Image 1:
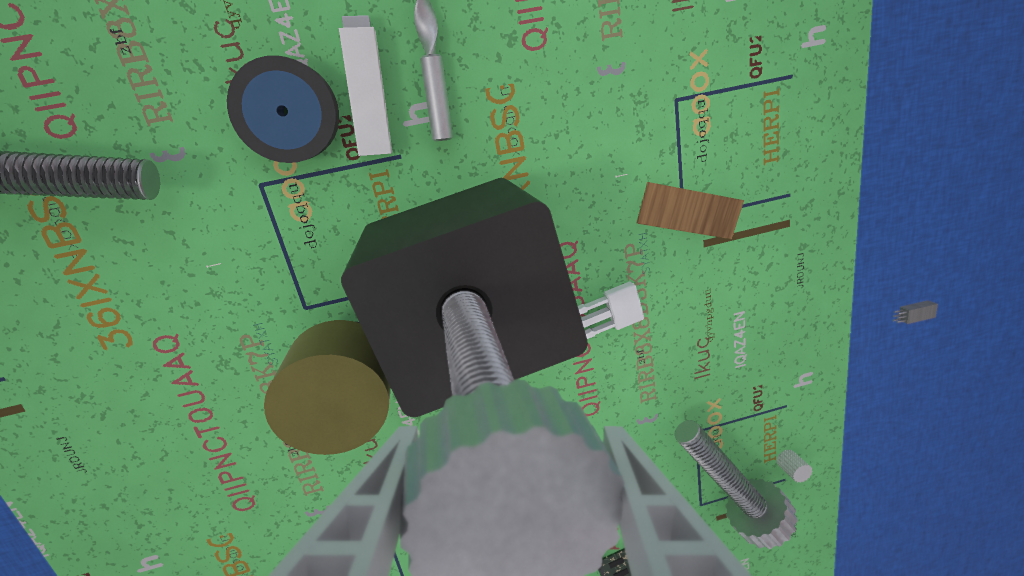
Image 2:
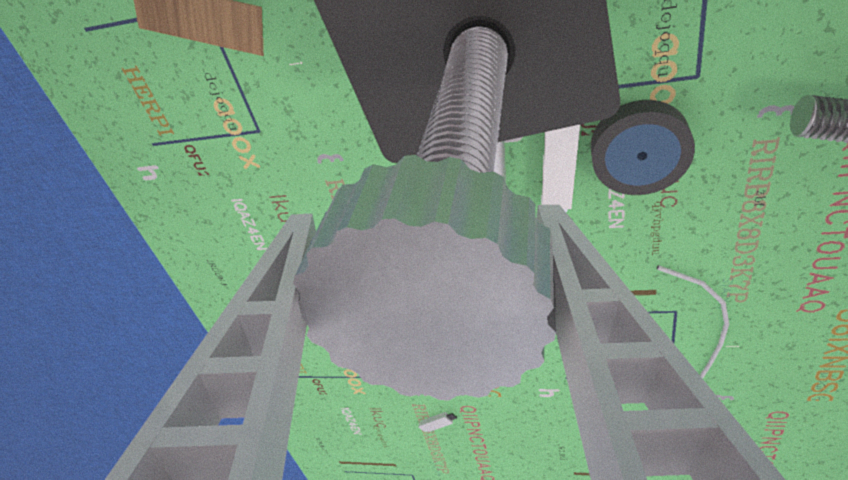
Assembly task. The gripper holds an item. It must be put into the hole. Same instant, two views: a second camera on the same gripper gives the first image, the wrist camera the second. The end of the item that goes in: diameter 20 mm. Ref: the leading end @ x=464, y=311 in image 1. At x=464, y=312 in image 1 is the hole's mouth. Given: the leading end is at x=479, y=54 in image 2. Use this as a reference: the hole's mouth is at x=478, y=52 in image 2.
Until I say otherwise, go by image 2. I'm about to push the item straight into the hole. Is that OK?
Yes. It's lined up and straight, so push it straight in.
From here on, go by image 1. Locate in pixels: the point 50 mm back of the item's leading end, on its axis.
x=477, y=363
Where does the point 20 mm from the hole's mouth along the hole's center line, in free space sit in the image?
x=469, y=330
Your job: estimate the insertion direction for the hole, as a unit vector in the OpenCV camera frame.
[-0.18, -0.32, 0.93]
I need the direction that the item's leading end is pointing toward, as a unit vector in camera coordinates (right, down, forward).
[-0.18, -0.32, 0.93]
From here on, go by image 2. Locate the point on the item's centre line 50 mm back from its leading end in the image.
x=463, y=125
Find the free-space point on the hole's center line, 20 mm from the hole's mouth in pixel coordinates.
x=473, y=77
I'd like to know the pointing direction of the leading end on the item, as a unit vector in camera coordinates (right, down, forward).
[0.16, -0.64, 0.75]
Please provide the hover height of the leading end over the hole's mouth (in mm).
0.2 mm
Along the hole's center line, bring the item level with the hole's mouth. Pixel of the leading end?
x=479, y=53
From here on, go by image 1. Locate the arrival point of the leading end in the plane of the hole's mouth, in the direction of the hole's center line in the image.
x=464, y=311
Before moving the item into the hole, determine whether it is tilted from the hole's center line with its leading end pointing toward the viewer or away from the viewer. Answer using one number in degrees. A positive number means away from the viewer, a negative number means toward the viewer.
0
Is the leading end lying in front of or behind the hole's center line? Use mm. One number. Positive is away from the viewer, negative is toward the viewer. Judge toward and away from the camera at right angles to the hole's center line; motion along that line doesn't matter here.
-0.5
